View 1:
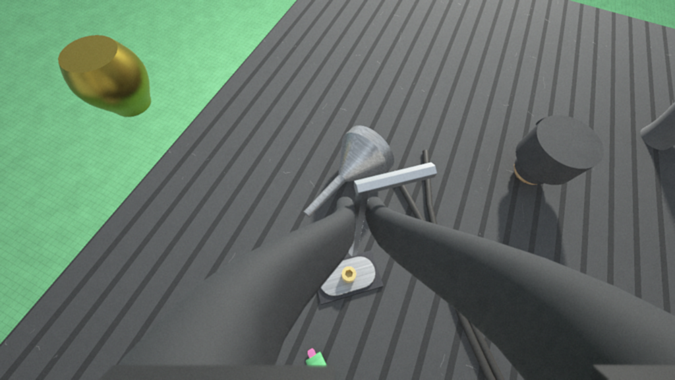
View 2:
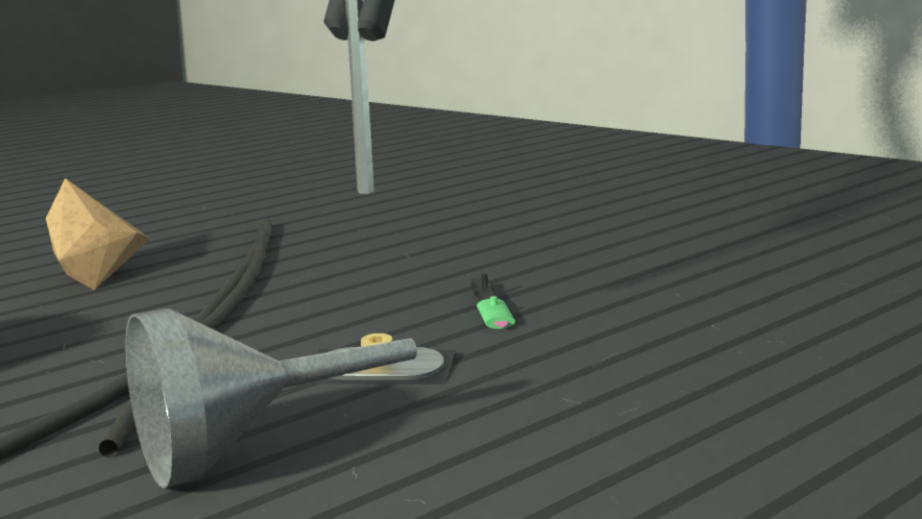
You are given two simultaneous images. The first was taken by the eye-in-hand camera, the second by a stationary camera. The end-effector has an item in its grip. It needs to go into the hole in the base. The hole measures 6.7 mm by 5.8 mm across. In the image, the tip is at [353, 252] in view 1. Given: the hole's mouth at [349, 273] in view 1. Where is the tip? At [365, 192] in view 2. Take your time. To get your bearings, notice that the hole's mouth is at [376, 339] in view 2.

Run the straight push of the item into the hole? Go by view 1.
Yes. It's lined up and straight, so guide it straight in.
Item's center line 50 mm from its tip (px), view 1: [358, 219]
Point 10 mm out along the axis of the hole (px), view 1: [349, 270]
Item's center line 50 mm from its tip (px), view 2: [357, 49]
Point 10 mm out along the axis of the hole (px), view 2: [374, 313]
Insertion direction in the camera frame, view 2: [0.05, 0.94, 0.33]
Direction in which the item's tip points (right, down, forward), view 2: [0.03, 0.94, 0.33]
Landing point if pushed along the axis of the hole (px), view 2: [376, 339]
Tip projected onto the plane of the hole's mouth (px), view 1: [348, 273]
